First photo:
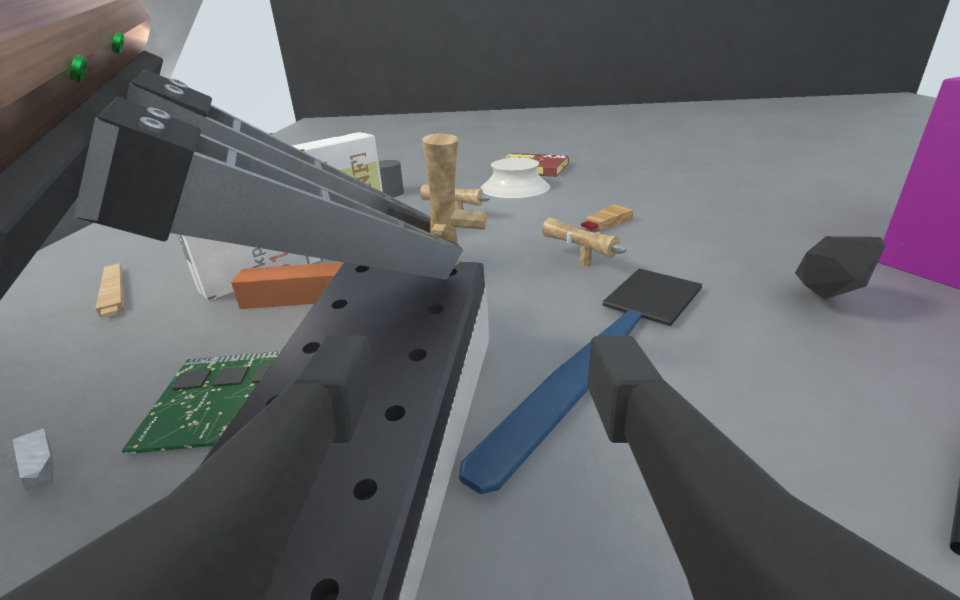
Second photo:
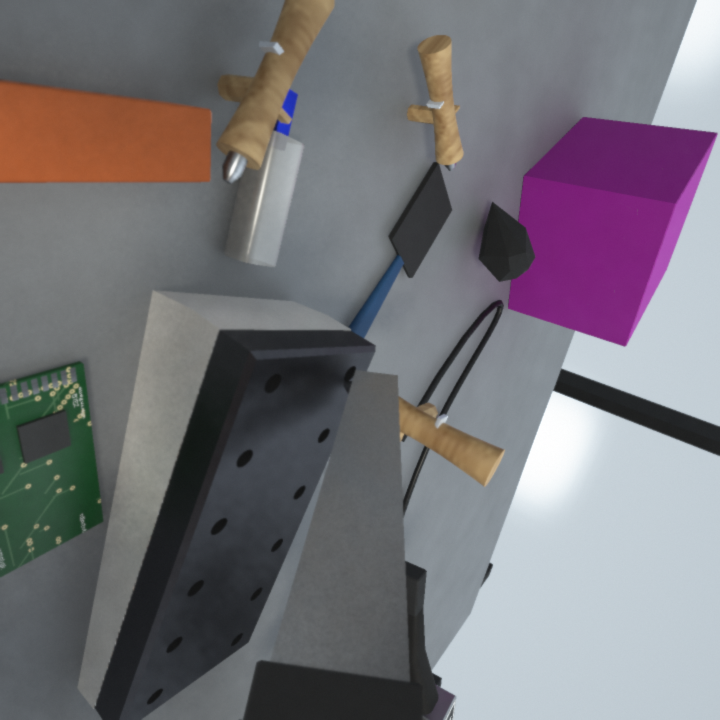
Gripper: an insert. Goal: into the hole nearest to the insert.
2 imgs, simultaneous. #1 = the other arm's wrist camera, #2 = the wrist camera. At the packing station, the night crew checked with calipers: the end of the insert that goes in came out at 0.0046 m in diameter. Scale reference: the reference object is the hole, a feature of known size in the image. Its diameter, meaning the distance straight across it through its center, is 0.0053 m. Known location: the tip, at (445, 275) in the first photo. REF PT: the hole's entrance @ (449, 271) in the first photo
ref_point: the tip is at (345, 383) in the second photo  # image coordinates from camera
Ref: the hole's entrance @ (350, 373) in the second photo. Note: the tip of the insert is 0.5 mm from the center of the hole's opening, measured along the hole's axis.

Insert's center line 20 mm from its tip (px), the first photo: (443, 223)
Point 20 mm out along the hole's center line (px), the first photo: (443, 221)
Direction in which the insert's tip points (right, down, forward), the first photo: [-0.01, 0.82, 0.57]
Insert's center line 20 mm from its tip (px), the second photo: (403, 416)
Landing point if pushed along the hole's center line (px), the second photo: (344, 383)
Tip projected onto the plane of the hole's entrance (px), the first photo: (445, 276)
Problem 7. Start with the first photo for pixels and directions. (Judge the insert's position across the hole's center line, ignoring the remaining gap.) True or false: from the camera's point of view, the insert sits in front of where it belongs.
True
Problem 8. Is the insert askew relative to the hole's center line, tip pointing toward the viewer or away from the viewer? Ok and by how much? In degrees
1° toward
